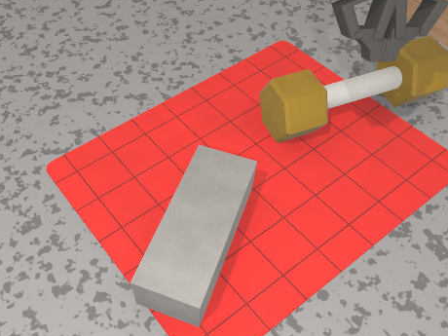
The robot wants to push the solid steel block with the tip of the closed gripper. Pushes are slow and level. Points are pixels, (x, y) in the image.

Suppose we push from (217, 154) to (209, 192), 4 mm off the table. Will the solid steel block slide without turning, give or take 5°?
Yes.
